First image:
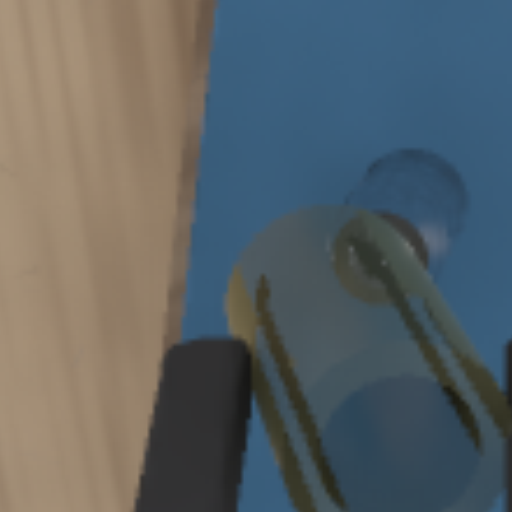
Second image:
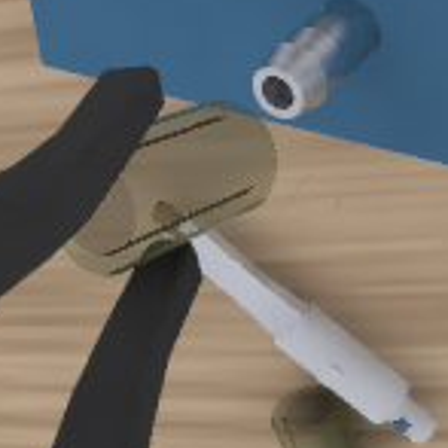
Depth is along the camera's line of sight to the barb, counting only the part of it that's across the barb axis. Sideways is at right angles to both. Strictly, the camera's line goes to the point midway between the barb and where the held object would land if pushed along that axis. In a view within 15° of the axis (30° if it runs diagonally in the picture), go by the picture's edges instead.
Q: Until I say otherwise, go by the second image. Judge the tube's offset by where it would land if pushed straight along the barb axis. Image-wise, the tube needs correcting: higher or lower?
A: Higher
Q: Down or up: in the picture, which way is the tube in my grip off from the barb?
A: down
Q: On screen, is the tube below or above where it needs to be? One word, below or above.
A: below
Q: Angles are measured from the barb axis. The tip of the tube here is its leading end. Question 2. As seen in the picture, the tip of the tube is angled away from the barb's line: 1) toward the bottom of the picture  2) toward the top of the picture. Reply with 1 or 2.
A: 1
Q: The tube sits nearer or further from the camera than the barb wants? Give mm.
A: Further, 1.6 mm.
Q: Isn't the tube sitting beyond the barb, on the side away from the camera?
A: Yes
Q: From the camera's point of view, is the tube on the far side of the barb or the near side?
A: The far side
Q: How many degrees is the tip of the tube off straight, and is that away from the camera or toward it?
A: 16°, away from the camera
